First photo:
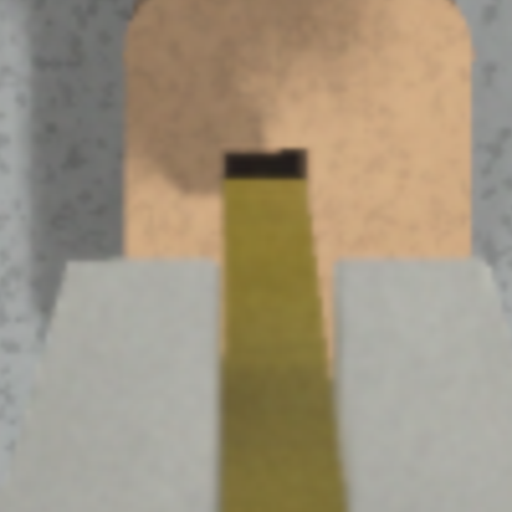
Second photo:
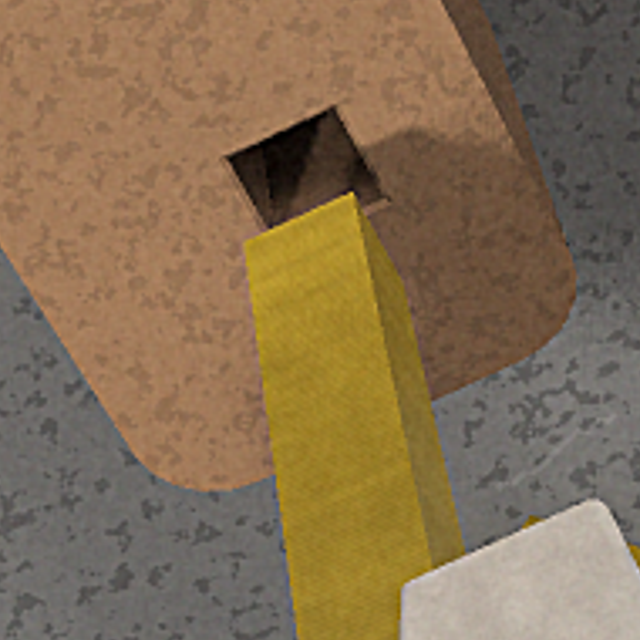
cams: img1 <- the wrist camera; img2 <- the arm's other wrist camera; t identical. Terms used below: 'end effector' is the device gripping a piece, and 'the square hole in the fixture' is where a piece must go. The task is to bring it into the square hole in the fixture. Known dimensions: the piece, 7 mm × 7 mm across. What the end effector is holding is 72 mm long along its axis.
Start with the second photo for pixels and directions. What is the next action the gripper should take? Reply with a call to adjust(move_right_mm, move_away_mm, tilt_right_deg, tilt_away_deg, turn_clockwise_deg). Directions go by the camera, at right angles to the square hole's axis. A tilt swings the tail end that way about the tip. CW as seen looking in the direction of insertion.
adjust(-0.1, 0.0, 0, 0, 0)

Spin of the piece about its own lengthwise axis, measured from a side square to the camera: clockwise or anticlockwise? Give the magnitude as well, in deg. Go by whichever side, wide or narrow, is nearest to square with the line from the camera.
16° anticlockwise
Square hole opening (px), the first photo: (265, 191)
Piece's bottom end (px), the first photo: (265, 219)
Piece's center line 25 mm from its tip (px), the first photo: (270, 311)
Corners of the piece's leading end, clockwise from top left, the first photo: (223, 179), (306, 178), (306, 259), (224, 260)
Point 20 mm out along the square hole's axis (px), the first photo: (267, 256)
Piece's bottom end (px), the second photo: (323, 262)
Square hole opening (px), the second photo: (306, 181)
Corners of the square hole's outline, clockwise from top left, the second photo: (226, 160), (335, 109), (385, 201), (278, 250)
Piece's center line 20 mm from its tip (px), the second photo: (361, 465)
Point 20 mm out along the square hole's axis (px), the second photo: (341, 362)
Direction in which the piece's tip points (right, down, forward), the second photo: [-0.14, -0.44, 0.89]
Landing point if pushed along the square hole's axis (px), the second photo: (308, 181)
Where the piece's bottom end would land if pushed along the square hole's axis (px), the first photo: (264, 190)

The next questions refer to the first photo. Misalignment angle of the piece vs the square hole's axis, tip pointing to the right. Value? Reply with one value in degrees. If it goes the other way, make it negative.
0
